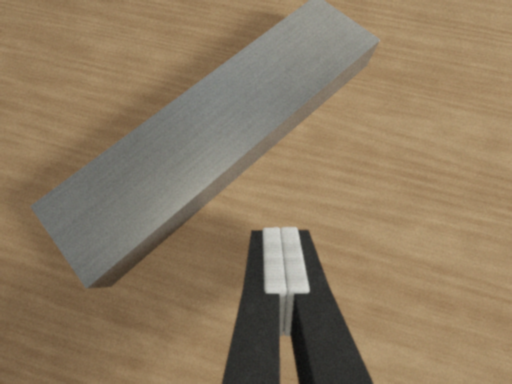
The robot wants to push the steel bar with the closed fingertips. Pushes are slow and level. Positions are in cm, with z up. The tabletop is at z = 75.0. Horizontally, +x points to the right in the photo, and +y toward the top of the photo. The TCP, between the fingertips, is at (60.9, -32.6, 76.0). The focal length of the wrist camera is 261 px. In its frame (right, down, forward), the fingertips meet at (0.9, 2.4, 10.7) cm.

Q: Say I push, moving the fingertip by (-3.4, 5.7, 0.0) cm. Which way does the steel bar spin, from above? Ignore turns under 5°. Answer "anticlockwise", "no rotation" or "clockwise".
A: clockwise

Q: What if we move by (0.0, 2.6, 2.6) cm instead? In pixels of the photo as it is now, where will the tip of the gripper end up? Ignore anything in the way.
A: (281, 167)

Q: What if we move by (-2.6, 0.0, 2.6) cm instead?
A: (202, 243)

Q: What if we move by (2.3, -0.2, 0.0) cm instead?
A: (336, 255)

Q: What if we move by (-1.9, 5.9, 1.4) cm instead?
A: (232, 107)

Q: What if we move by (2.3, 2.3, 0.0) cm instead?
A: (330, 198)
